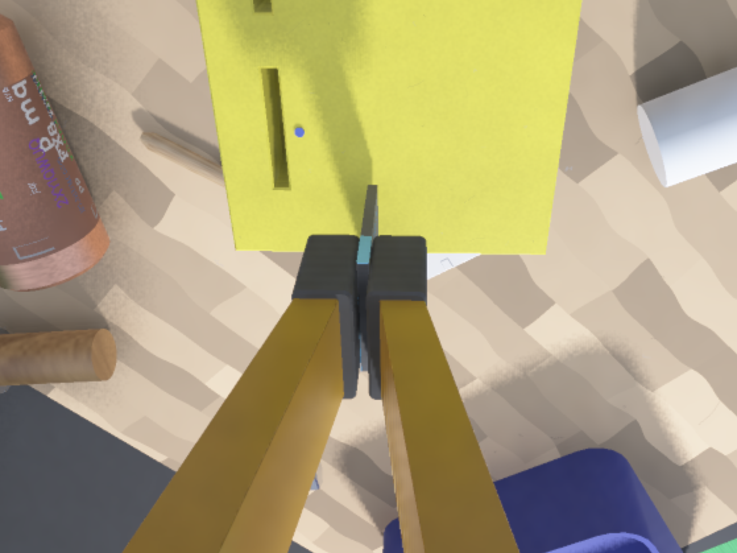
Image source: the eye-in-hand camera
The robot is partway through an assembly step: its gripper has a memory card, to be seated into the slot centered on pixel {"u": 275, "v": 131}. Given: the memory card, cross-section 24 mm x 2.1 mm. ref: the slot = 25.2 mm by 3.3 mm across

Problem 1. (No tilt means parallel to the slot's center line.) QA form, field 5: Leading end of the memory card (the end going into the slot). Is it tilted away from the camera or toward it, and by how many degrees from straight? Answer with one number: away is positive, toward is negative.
2°
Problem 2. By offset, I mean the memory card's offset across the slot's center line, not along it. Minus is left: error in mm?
24.8 mm
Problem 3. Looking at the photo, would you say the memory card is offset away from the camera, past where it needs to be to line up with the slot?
Yes
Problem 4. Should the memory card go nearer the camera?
Yes
